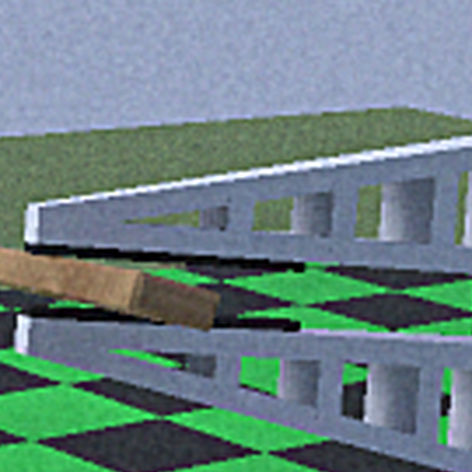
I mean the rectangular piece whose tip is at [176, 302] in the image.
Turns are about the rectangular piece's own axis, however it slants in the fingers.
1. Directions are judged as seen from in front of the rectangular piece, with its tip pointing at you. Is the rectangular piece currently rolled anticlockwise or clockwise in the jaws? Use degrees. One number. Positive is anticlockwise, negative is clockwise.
-11.6
